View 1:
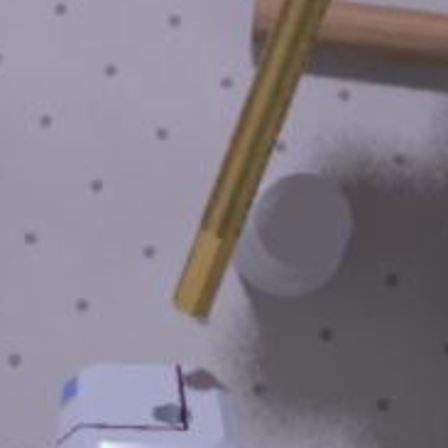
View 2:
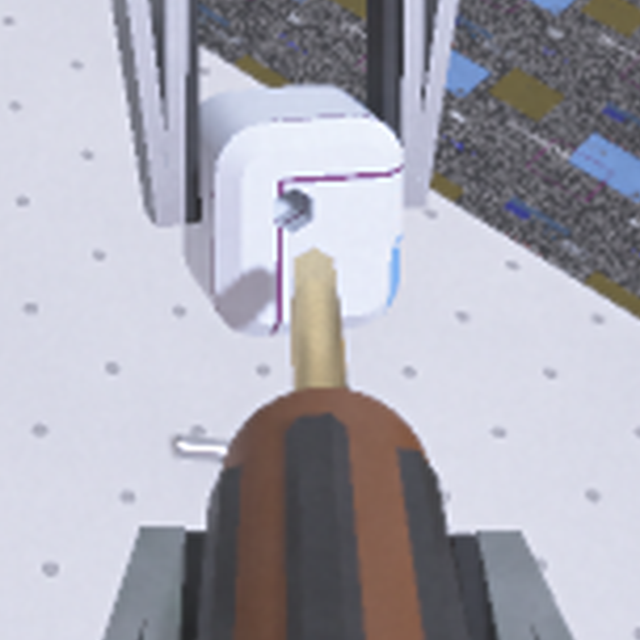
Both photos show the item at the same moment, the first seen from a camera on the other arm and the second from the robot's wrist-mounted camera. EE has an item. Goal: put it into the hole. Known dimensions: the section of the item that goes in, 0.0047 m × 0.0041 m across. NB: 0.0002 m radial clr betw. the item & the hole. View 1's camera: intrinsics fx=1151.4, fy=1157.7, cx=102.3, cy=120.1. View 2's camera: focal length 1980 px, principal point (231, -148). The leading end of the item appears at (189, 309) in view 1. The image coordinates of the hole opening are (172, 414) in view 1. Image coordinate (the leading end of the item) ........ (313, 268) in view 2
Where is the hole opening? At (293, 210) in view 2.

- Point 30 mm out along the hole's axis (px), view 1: (185, 161)
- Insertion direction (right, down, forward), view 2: [-0.26, -0.14, 0.96]
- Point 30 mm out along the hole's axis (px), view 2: (388, 314)

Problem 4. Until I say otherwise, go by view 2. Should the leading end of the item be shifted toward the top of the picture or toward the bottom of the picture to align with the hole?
Up

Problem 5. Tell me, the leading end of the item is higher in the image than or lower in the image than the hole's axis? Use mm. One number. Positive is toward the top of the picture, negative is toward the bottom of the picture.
-2

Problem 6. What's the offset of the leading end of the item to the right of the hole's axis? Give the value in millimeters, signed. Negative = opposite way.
-1

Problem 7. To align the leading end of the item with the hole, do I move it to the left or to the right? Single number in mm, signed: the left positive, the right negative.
-1
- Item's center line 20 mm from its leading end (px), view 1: (250, 149)
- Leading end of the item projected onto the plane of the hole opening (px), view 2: (279, 229)

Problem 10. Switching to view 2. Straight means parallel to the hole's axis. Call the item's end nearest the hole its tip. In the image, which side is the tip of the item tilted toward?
Right

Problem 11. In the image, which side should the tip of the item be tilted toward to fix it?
Left

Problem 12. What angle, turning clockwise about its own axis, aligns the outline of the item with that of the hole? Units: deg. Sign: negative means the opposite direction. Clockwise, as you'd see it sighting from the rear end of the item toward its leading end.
0
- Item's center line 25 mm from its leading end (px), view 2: (318, 363)

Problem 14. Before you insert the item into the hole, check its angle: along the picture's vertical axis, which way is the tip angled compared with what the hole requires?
Down
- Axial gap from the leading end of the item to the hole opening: 12 mm
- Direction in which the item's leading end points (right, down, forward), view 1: [-0.31, 0.91, 0.26]
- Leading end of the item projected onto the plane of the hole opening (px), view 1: (184, 406)
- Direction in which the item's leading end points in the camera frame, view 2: [0.02, -0.12, 0.99]

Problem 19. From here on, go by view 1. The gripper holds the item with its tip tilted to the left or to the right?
The tip is tilted to the left.
